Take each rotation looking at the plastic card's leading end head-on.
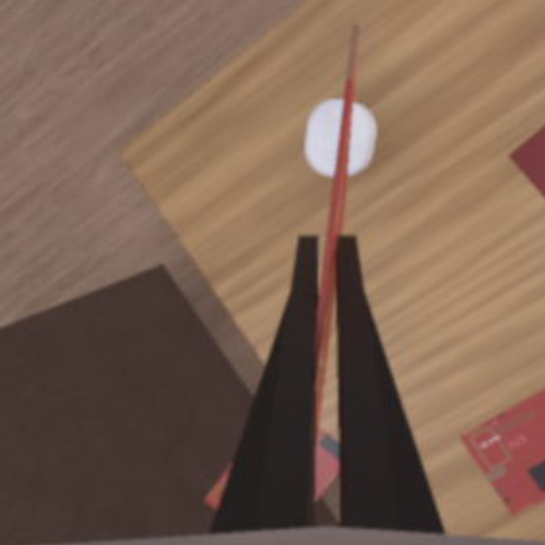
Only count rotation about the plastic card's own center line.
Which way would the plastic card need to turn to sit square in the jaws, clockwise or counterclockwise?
clockwise
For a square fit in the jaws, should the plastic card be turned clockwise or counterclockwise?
clockwise
